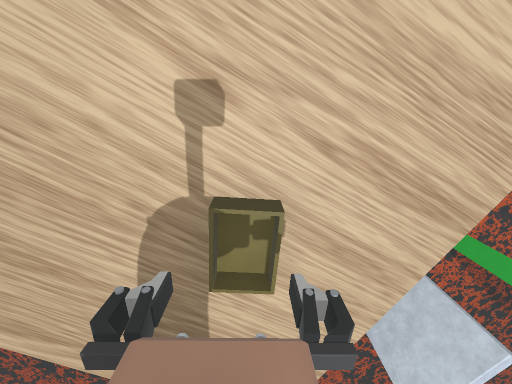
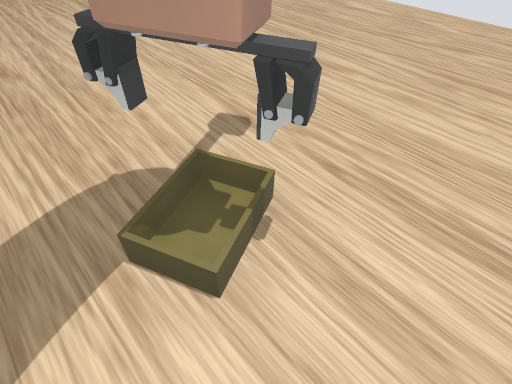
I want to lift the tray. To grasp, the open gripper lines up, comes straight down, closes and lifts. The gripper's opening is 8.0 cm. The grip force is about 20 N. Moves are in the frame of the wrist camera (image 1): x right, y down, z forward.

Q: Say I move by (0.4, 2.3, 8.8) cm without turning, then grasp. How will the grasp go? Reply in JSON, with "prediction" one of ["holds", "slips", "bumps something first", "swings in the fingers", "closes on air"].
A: {"prediction": "holds"}
